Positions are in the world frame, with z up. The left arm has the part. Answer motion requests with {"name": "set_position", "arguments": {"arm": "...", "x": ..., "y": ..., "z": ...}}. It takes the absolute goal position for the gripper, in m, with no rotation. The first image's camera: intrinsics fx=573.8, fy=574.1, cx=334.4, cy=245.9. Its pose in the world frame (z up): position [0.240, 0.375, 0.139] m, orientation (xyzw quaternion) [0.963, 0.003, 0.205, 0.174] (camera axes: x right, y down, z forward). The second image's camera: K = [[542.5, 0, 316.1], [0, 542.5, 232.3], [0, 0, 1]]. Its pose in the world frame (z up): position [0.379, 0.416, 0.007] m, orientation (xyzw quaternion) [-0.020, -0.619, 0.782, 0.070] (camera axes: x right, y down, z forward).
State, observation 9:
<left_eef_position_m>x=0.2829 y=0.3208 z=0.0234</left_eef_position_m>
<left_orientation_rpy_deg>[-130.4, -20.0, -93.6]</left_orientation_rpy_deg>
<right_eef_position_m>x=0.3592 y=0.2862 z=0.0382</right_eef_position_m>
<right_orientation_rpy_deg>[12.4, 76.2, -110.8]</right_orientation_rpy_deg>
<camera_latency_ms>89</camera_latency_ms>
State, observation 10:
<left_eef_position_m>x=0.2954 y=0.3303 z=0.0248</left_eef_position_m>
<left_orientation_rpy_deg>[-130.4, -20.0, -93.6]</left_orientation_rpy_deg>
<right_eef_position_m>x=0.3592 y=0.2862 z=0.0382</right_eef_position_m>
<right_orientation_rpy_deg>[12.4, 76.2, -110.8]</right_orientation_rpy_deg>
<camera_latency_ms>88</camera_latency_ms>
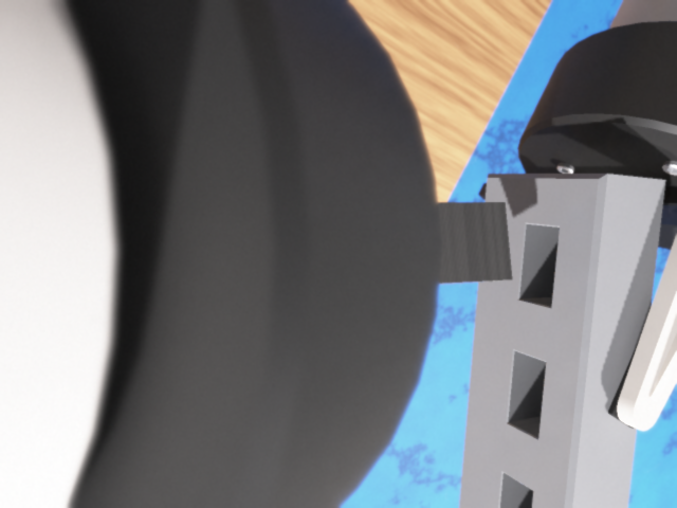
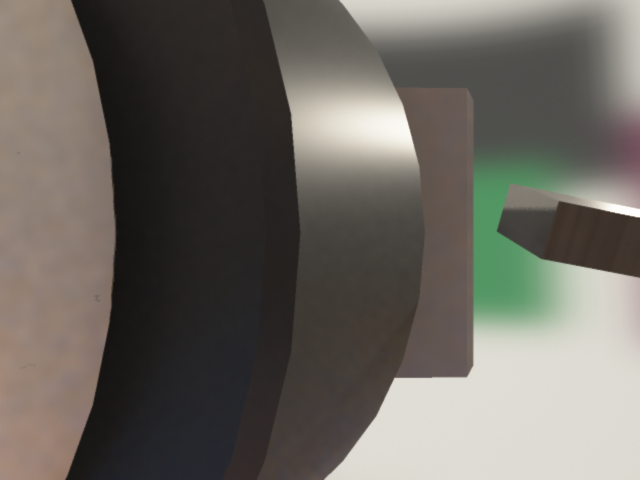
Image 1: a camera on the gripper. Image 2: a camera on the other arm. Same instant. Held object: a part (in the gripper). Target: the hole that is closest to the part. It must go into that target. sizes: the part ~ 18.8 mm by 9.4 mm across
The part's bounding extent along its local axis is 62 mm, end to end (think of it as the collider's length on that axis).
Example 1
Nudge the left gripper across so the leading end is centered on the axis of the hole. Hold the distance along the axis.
{"name": "set_position", "arguments": {"arm": "left", "x": 0.2950, "y": 0.3252, "z": 0.0265}}
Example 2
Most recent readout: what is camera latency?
88 ms
